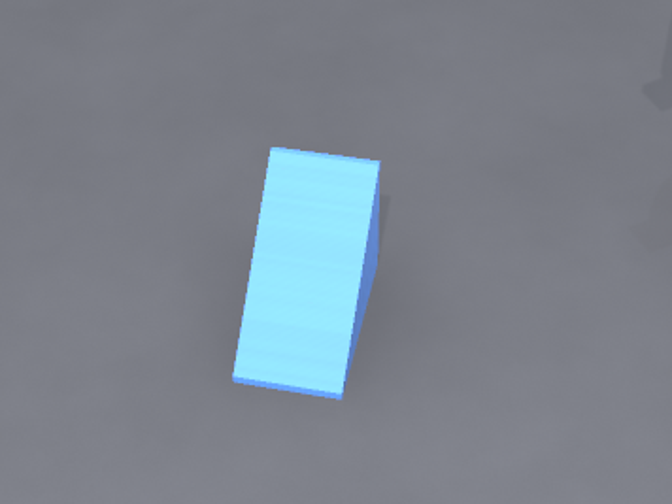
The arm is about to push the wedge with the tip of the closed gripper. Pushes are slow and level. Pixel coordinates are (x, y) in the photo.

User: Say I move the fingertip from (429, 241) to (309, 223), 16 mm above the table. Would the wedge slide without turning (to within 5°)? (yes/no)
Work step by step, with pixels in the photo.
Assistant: In the photo, it goes mostly left.
The center of mass is at (313, 268).
The push's line passes above the center of mass.
Pushing left, above the center of mass, turns it counterclockwise.
Answer: no
